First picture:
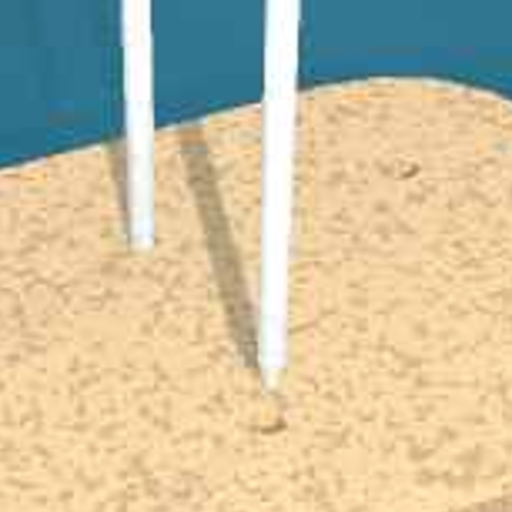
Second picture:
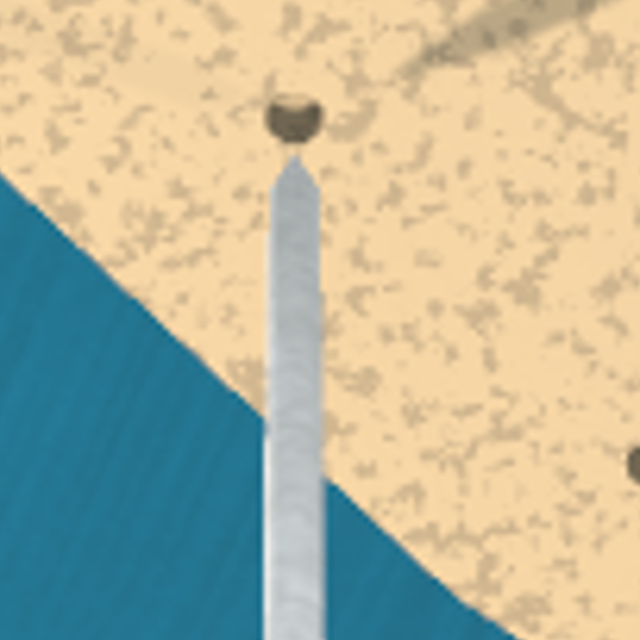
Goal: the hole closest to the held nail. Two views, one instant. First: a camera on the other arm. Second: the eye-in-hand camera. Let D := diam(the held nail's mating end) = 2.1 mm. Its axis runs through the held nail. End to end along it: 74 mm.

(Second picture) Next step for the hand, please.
It's lined up and straight, so push it straight in.
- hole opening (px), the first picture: (267, 422)
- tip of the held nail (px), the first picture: (270, 388)
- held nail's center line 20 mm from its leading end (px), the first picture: (277, 166)
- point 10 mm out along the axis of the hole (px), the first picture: (270, 318)
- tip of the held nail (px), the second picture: (294, 158)
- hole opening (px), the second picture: (294, 118)
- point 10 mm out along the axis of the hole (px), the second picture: (294, 234)
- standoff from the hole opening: 0.34 cm
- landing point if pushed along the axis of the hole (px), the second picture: (294, 120)
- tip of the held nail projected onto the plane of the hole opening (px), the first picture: (269, 422)
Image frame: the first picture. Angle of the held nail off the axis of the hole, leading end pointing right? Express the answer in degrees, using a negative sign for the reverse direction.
0
